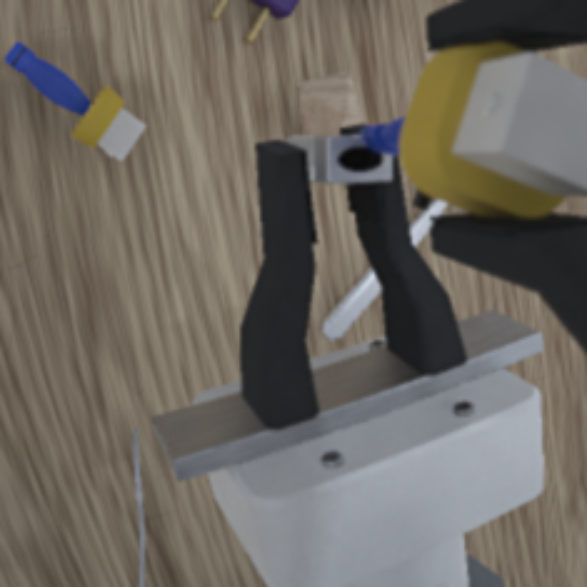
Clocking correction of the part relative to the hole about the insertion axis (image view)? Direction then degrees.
CCW 22.4 deg
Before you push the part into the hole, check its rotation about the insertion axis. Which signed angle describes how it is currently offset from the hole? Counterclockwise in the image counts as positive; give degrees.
-22.4°
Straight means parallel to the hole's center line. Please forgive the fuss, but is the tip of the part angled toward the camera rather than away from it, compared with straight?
No
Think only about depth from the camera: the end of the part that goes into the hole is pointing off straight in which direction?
Away from the camera
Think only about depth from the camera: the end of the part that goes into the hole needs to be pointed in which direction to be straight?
Toward the camera
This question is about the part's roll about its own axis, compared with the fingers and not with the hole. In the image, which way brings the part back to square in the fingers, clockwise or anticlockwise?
anticlockwise
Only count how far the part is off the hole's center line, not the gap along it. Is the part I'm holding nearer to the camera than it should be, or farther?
It's farther than it should be.
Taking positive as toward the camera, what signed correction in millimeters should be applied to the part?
+3 mm
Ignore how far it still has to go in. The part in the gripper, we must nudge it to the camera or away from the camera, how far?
To the camera, 3 mm.
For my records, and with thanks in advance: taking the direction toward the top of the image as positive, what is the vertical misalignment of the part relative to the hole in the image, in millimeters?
+4 mm
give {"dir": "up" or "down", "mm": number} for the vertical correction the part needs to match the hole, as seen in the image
{"dir": "down", "mm": 4}
